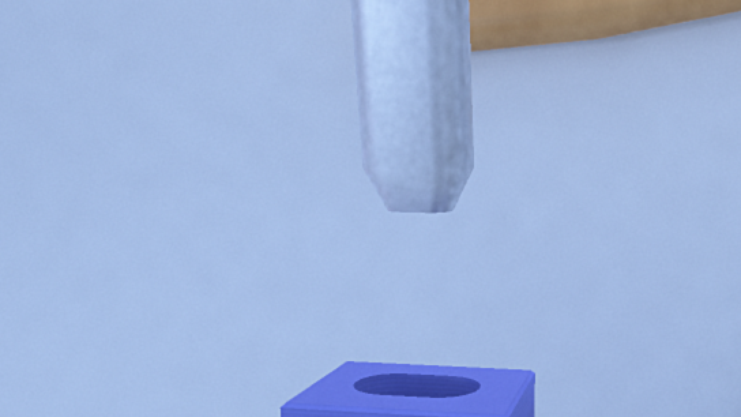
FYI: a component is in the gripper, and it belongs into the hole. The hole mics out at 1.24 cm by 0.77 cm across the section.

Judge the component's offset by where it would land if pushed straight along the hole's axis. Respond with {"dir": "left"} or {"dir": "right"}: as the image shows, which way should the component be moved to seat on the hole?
{"dir": "left"}
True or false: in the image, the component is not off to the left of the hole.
True
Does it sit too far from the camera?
Yes.
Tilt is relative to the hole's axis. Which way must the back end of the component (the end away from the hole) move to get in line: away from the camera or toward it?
Away from the camera
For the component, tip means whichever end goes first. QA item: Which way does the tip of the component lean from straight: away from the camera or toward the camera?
The tip leans 3° away from the camera.
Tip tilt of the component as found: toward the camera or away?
As found, the tip is tilted 3° away from the camera.
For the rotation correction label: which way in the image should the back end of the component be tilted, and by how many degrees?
Right, 2°
